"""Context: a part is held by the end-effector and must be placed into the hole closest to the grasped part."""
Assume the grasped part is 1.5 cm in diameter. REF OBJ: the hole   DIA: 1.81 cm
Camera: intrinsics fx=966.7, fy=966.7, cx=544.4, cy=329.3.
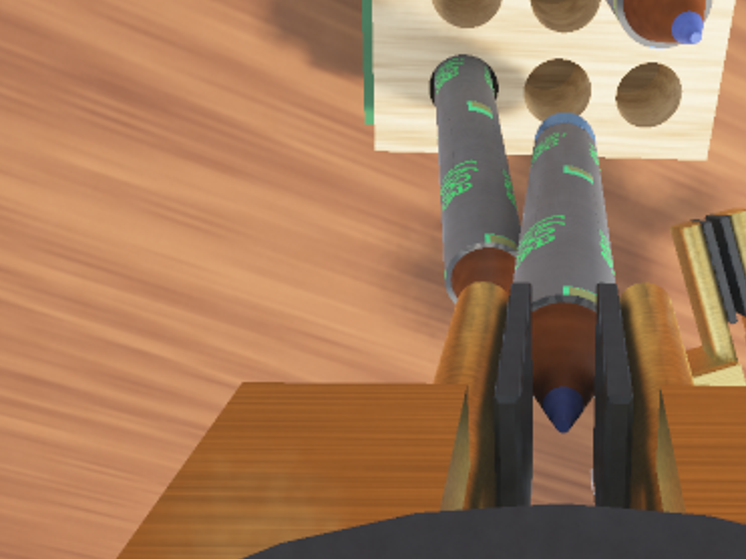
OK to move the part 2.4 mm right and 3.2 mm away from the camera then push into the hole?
Not yet. That move goes the wrong way. Swing the part's back end 4° right and 13° away from the camera, pivoting on its leading end. Move the part 2.4 mm right and 3.2 mm towards the camera. Then slide it straight in.
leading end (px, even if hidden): (564, 142)
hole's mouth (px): (557, 92)
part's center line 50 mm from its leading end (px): (564, 194)
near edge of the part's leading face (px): (556, 117)
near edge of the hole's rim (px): (546, 60)
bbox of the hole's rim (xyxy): [523, 58, 591, 124]
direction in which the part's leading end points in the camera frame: [0.02, -0.38, 0.92]
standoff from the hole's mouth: 24.9 mm
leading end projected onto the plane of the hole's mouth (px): (552, 106)
